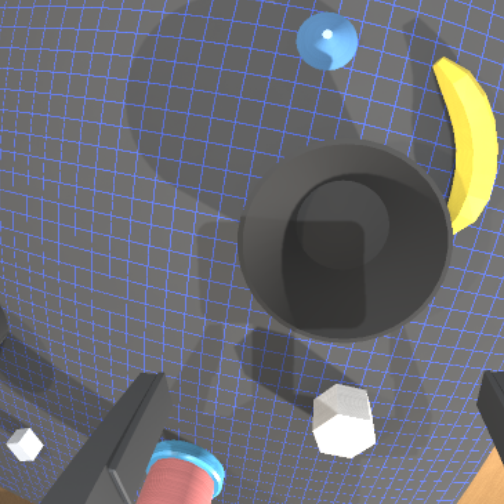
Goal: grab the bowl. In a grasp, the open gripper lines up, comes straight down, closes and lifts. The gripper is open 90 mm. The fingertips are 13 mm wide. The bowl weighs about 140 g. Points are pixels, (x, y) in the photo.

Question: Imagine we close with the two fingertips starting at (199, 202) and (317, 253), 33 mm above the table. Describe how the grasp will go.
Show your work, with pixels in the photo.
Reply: Way in: clear.
The fingers overlap it by 22 mm from their tips.
Width at the pads: 20 mm
Once gripped, the pads press on it about 30° from head-on.
Weight: about 140 g
Center of mass: (344, 234), 63 mm horizontally from the middle of where it's gripped
That's more twist than the pads can resist.
Answer: It swings in the fingers, since they grip too far from its center of mass.
